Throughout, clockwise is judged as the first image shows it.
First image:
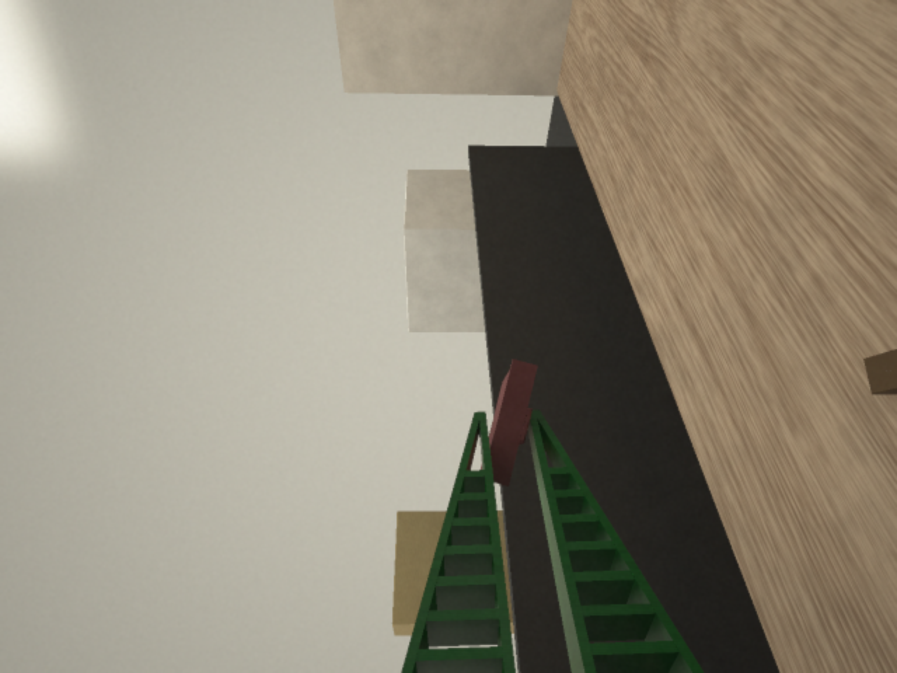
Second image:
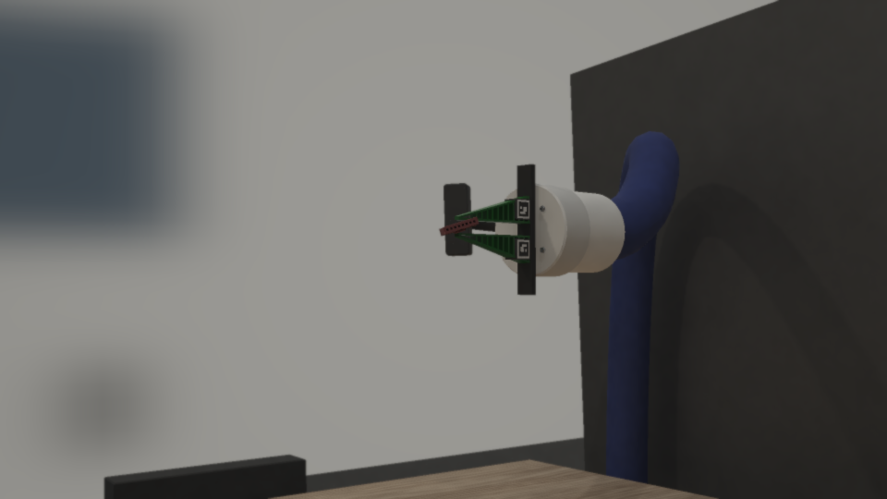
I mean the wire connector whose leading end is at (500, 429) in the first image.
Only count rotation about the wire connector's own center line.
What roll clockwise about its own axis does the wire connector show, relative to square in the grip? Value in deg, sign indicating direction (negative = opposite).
17
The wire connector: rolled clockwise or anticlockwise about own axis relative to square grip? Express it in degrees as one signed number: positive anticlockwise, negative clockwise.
-17
